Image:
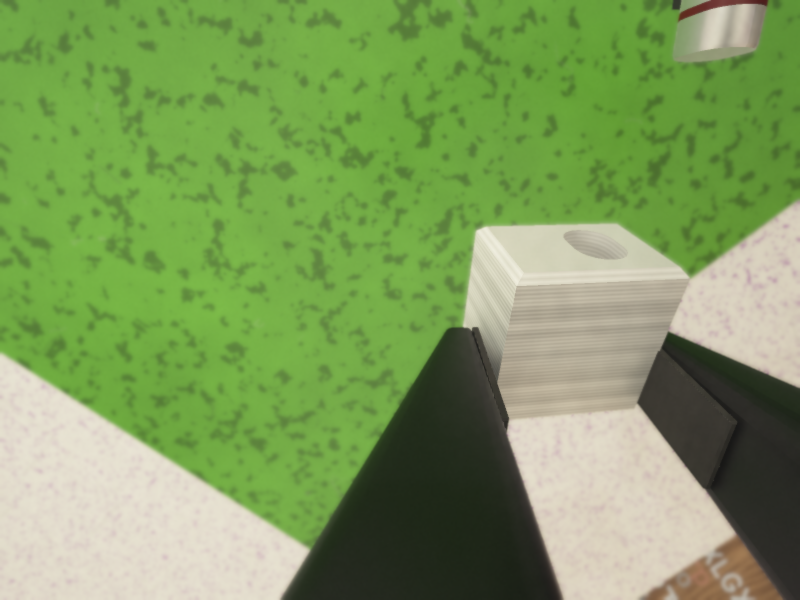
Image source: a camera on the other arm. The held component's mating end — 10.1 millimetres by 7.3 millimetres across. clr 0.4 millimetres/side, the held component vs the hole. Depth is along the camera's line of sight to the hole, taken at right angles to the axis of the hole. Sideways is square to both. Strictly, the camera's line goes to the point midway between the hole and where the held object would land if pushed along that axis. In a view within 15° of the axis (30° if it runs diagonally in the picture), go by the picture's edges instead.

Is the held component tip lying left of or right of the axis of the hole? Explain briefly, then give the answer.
Tip at (712, 55), hole at (594, 243)
Gap along the axis ≈ 26.3 mm
Pushed straight in, it lands at (646, 241)
Its miss has a component of 48.8 px right
Scale that way ≈ 6.91 px/mm
Offset = 48.8 / 6.91 = 7.1 mm
So: Right
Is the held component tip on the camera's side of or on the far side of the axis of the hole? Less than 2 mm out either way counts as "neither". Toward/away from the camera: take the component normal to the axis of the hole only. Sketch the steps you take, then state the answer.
Tip at (712, 55), hole at (594, 243)
Gap along the axis ≈ 26.3 mm
Pushed straight in, it lands at (646, 241)
Its miss has a component of 13.0 px away from the camera
Scale that way ≈ 2.3 px/mm
Offset = 13.0 / 2.3 = 5.7 mm
So: Far side
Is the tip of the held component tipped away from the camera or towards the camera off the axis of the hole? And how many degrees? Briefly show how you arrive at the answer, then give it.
If it were straight, the held component would be seen about 89° from end-on
It's seen about 99° from end-on
Its tail end leans 99 - 89 = 10° away from the camera, so its tip points towards the camera
So: Towards, 10°
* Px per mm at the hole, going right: 6.8
